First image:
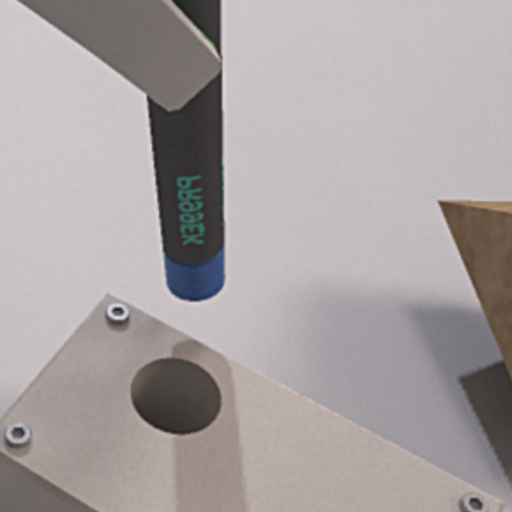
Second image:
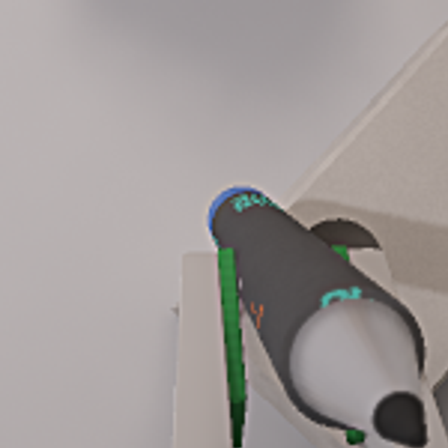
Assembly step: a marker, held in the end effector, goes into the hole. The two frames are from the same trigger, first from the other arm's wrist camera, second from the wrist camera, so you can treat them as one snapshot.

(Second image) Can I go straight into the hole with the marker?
No. Tilt the marker's rear end 3° right and 13° up in the image, pivoting on its leading end. Move the marker 19.7 mm right and 8.2 mm down in the image. Then slide it straight in.
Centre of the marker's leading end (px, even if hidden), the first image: (195, 282)
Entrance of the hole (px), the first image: (176, 394)
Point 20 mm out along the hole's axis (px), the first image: (194, 332)
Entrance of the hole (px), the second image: (338, 266)
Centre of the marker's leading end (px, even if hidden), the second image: (240, 218)
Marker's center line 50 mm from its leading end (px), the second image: (275, 262)
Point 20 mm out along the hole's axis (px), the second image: (365, 258)
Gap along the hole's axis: 9.7 mm
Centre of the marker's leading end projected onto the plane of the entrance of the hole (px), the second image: (233, 224)
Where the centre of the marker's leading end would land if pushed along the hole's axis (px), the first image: (187, 312)
